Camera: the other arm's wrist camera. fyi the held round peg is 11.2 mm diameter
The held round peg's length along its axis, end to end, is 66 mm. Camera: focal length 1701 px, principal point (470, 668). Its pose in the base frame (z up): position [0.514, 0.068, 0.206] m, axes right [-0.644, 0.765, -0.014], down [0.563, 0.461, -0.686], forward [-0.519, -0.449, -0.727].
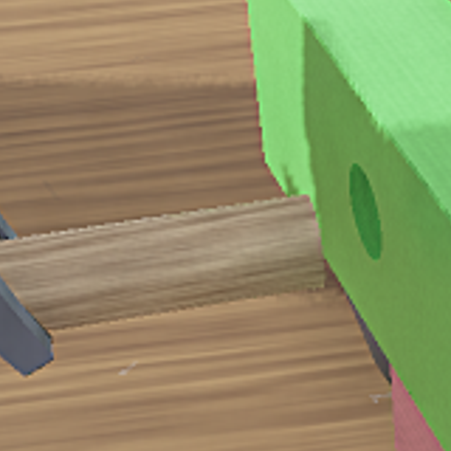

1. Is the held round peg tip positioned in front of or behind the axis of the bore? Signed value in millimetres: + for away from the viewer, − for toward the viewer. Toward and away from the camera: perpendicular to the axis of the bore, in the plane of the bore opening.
-2.9
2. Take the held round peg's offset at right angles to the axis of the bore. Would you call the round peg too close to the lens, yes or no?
Yes
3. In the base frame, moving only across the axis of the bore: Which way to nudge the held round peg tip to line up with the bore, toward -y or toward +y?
-y
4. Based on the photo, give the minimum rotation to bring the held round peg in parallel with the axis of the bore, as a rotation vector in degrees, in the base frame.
[0, 0, 6]
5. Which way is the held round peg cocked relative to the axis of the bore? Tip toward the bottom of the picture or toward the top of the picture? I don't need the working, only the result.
down
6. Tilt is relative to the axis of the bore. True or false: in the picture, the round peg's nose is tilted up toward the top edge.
False
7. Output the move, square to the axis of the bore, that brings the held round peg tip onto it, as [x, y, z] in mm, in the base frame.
[-1.7, -3.1, 0.1]
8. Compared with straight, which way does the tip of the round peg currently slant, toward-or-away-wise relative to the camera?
Toward the camera
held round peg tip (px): (314, 241)
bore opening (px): (365, 212)
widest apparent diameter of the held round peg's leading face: 94 px
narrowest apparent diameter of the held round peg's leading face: 13 px
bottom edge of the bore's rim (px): (376, 260)
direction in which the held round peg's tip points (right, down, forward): [0.96, -0.20, 0.19]
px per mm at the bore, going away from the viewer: 2.0
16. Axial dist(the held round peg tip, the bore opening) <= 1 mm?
no
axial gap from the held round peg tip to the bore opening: 7.9 mm
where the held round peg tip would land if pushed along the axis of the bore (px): (374, 227)
